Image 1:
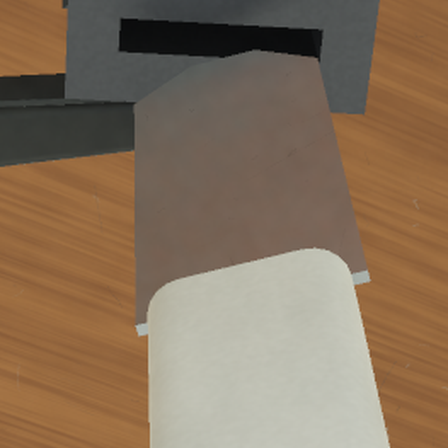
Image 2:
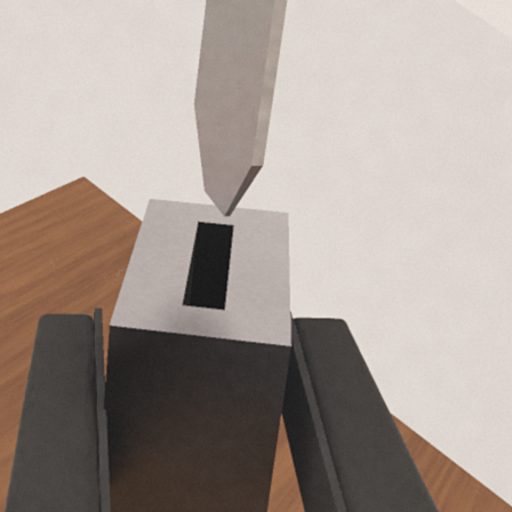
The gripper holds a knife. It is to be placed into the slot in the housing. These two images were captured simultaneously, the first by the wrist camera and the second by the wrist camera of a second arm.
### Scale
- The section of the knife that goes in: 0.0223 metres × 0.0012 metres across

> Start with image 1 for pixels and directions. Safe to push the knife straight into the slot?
No. Roll the knife 18 deg clockwise, as seen from its rear end. Then guide it straight in.
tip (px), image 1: [223, 60]
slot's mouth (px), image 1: [220, 40]
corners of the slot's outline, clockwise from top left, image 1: [120, 18], [323, 29], [319, 63], [118, 51]
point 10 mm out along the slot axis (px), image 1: [224, 69]
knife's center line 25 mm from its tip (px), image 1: [233, 146]
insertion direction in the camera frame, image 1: [-0.02, -0.54, 0.84]
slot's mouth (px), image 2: [210, 261]
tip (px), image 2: [216, 203]
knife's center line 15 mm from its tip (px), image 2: [234, 66]
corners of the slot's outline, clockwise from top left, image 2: [197, 221], [234, 225], [225, 310], [181, 305]
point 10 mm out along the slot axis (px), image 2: [219, 176]
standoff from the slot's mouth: 6.9 mm
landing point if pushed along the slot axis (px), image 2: [210, 261]
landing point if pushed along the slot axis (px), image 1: [220, 40]
